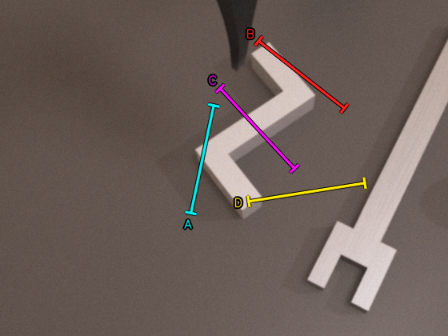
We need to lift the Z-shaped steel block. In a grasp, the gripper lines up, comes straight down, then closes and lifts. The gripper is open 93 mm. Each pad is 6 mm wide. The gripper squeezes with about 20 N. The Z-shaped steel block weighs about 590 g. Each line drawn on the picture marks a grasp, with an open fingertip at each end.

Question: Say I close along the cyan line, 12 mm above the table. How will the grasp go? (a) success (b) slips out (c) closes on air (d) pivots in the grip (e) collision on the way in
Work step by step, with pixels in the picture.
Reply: Open fingertips: [190, 213] and [213, 105]
Way in: clear.
The fingers overlap it by 10 mm from their tips.
They meet a corner or a slope.
That's too steep for friction to hold.
Answer: b
